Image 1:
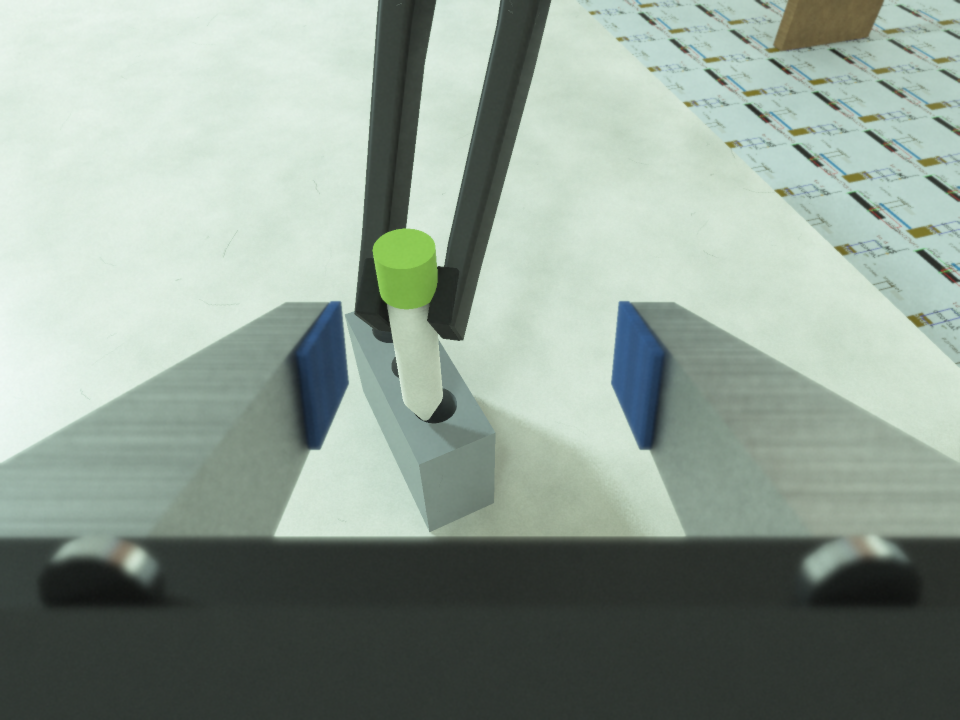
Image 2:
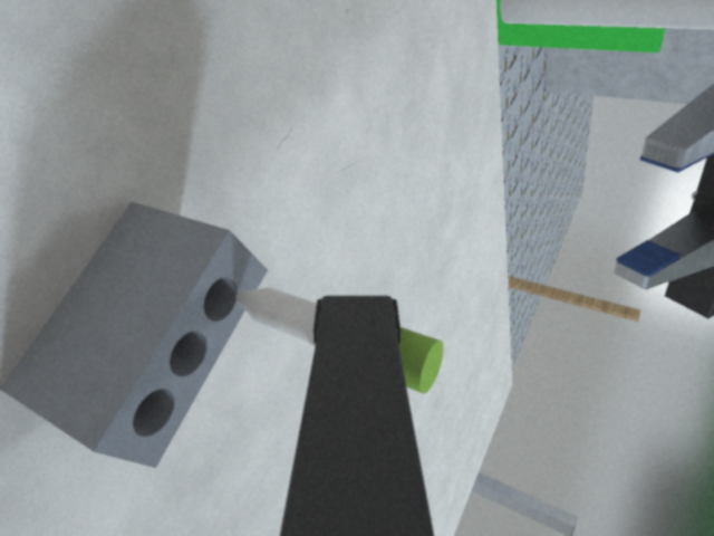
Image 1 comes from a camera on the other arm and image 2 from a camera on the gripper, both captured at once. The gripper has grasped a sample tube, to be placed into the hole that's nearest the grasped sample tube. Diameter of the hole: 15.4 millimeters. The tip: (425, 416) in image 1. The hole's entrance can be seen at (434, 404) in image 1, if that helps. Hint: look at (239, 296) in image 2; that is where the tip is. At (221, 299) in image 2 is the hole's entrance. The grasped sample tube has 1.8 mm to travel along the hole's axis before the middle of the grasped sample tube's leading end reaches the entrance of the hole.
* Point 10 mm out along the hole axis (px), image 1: (432, 387)
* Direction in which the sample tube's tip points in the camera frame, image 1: [0.01, 0.65, 0.76]
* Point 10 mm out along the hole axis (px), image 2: (243, 307)
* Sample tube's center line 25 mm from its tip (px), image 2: (297, 317)
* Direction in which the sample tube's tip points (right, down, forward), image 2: [-0.85, -0.25, 0.47]
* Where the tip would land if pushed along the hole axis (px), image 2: (235, 295)
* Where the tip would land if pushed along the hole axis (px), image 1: (425, 419)
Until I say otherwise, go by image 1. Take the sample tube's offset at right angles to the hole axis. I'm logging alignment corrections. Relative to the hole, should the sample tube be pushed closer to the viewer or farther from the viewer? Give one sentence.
It should be pushed farther from the viewer.
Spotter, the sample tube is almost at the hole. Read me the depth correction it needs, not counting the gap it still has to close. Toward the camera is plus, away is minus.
-6 mm
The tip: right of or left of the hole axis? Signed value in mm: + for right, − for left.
-4
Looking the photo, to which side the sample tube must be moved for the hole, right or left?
Right
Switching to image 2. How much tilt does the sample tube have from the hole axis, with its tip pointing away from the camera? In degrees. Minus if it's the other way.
0
